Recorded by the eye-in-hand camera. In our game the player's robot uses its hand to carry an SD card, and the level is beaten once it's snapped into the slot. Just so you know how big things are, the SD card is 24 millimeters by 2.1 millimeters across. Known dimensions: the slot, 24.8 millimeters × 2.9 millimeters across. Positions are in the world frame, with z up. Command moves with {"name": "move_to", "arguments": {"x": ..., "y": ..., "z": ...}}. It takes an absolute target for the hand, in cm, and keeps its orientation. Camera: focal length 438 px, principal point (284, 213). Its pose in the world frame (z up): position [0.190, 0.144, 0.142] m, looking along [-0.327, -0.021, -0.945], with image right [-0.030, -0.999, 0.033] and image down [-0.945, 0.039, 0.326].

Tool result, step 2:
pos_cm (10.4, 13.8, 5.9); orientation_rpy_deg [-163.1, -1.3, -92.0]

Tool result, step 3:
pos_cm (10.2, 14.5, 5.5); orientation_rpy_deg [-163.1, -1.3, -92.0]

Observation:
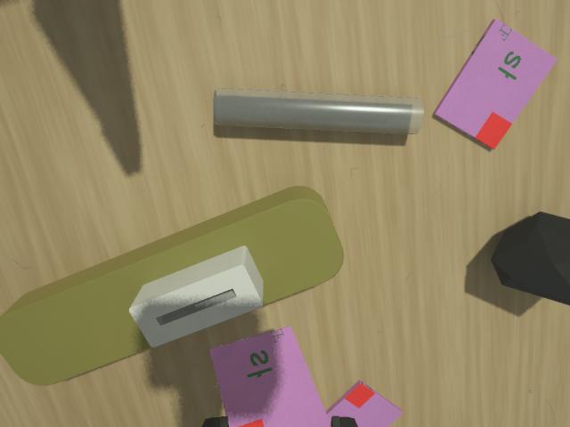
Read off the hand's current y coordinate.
14.5

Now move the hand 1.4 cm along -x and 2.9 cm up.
{"name": "move_to", "arguments": {"x": 8.8, "y": 14.5, "z": 8.4}}

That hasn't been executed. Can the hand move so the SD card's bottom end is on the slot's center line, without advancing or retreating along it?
{"name": "move_to", "arguments": {"x": 11.0, "y": 16.1, "z": 5.5}}
